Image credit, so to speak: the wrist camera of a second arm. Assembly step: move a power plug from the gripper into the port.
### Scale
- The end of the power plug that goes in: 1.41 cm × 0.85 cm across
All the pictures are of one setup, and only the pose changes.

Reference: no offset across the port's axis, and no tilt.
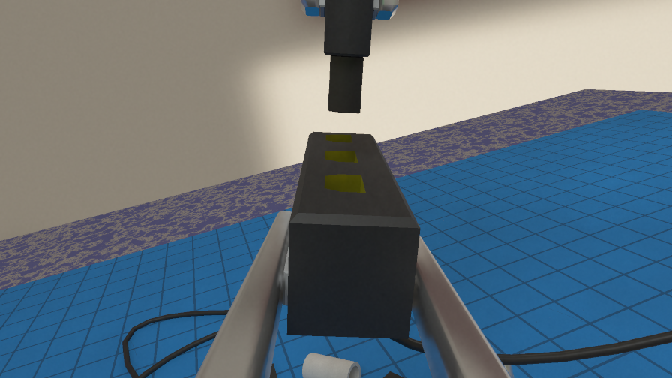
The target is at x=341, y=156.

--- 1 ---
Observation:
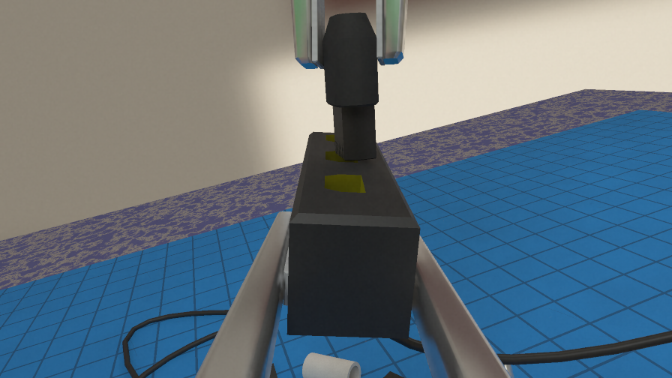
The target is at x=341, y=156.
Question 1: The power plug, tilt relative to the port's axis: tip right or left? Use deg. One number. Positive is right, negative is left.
6
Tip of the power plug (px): x=354, y=155

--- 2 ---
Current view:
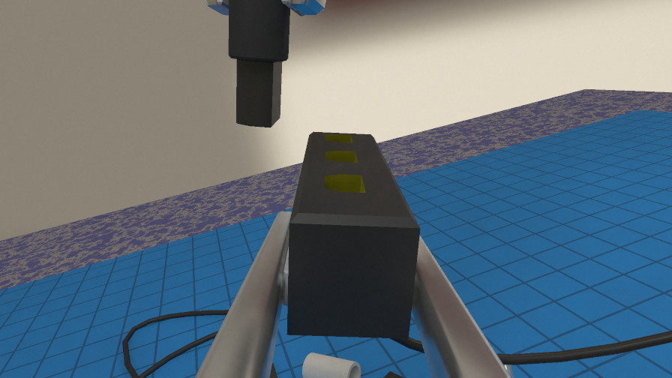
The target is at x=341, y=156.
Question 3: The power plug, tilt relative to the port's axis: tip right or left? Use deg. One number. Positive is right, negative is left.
-1
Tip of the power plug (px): x=258, y=121

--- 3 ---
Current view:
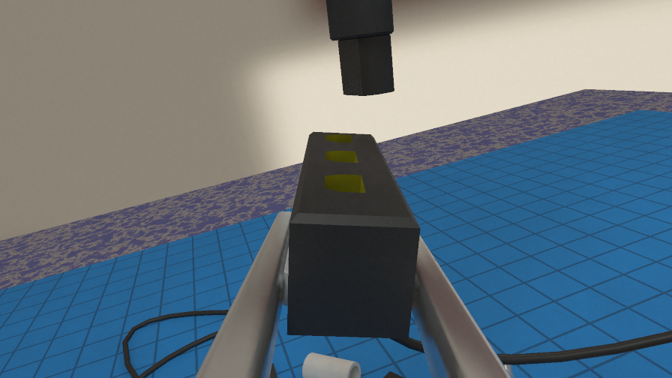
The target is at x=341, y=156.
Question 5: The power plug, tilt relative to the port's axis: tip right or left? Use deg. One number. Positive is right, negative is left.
9
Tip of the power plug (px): x=366, y=93

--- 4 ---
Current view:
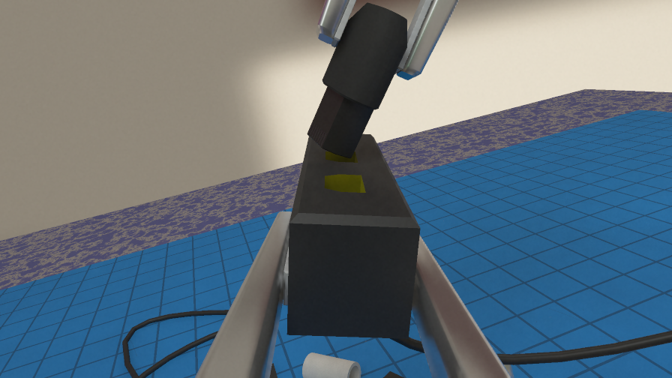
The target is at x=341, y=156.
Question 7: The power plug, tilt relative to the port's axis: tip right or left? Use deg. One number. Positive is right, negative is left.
-21
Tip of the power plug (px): x=326, y=145

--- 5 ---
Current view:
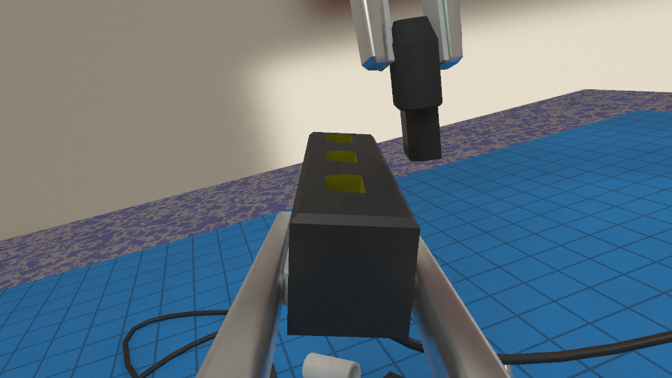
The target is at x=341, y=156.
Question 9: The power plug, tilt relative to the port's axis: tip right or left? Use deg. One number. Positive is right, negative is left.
11
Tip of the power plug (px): x=421, y=155

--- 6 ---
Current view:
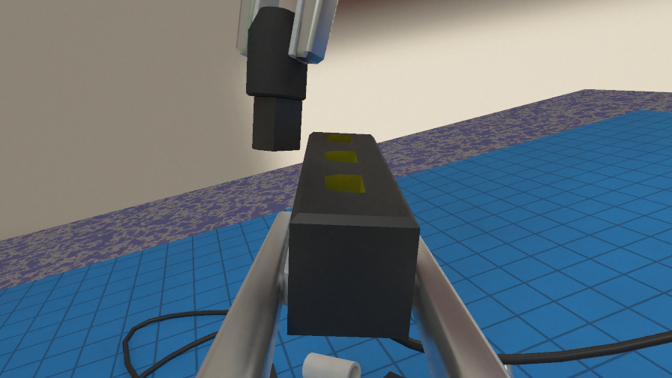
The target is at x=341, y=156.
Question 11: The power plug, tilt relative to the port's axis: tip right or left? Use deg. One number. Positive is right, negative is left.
-1
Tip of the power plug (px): x=274, y=149

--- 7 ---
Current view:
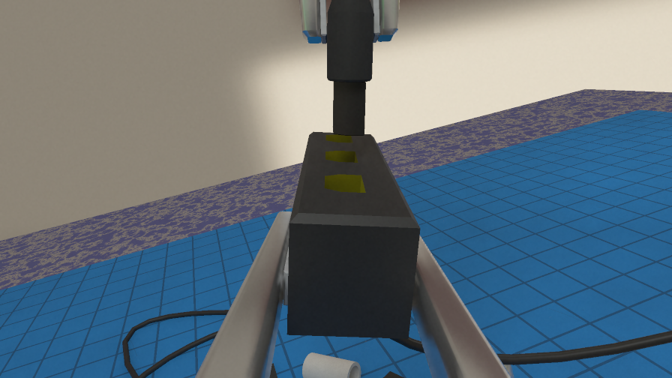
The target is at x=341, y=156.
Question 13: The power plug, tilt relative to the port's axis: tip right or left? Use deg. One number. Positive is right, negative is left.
2
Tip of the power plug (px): x=347, y=131
